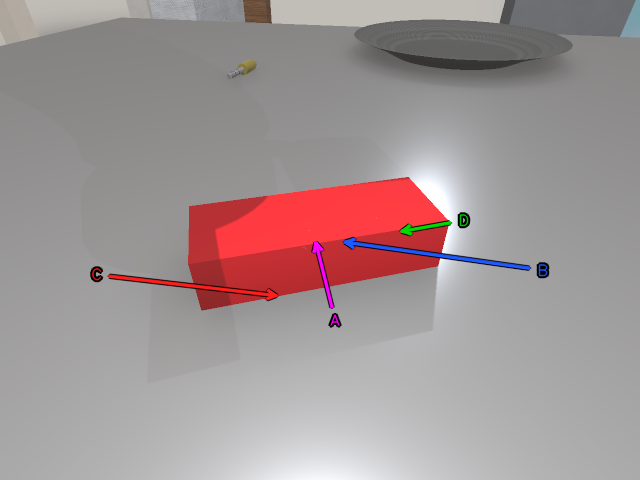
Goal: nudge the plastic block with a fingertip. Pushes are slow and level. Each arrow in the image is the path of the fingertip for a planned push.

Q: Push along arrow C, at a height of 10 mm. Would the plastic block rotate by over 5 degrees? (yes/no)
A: yes
